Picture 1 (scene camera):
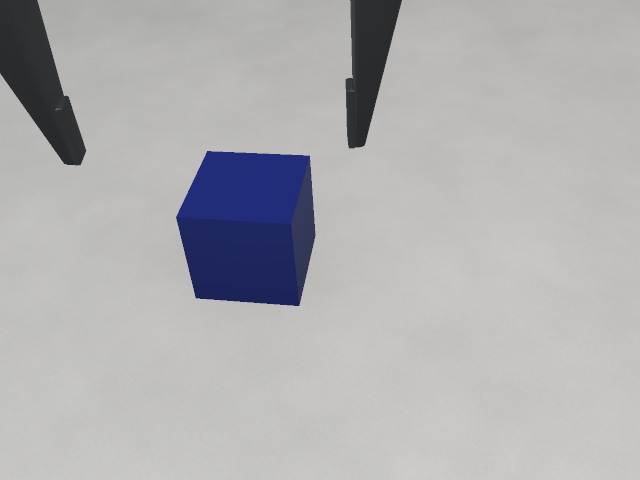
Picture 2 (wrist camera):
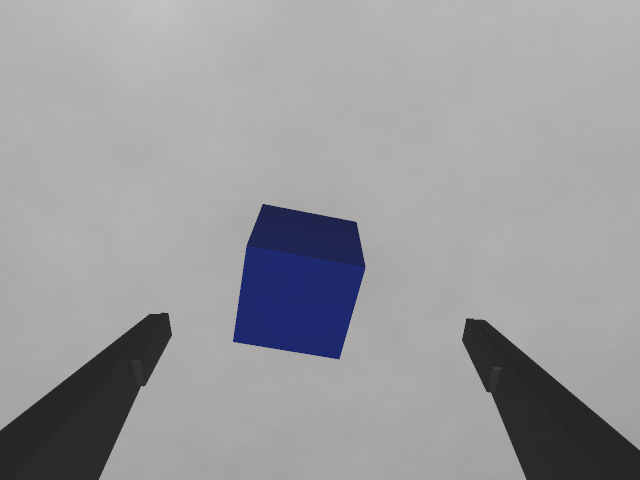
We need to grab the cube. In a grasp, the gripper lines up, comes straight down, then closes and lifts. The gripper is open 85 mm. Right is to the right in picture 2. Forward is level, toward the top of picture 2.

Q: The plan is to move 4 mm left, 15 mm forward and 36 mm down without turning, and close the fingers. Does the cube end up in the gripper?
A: No.

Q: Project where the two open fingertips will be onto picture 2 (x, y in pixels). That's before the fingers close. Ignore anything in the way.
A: (186, 226) and (426, 231)

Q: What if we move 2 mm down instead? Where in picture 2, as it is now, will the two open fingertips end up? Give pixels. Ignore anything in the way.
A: (172, 320) and (461, 325)

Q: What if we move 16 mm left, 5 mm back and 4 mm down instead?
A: (125, 330) and (404, 335)

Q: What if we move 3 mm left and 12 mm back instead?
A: (166, 356) and (447, 361)

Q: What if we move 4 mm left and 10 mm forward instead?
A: (149, 293) and (453, 298)
